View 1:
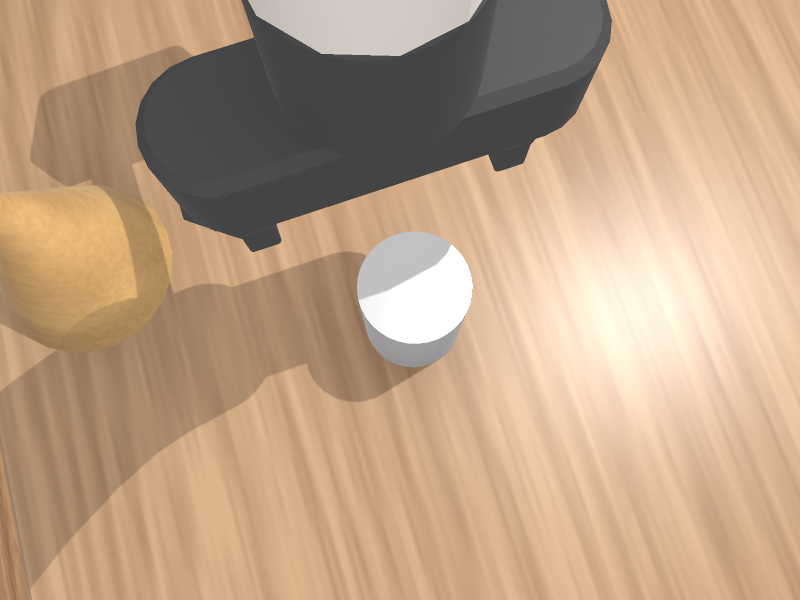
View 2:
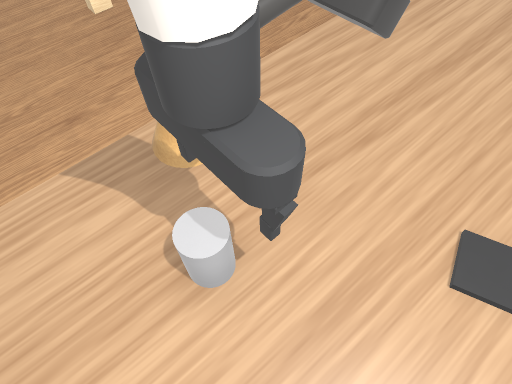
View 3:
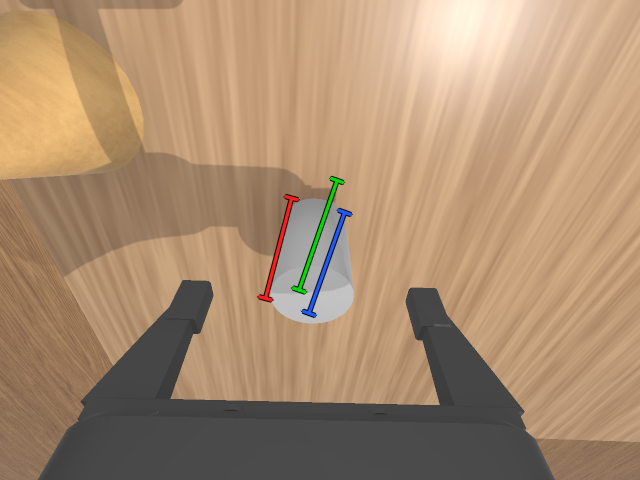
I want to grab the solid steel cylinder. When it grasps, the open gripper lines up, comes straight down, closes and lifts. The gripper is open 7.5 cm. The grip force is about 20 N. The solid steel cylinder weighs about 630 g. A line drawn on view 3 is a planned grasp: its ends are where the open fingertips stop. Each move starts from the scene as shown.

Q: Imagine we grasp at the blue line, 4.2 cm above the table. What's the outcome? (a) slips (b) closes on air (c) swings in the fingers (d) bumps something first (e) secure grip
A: e

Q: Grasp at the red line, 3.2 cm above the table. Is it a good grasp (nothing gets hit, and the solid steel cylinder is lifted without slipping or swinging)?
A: No
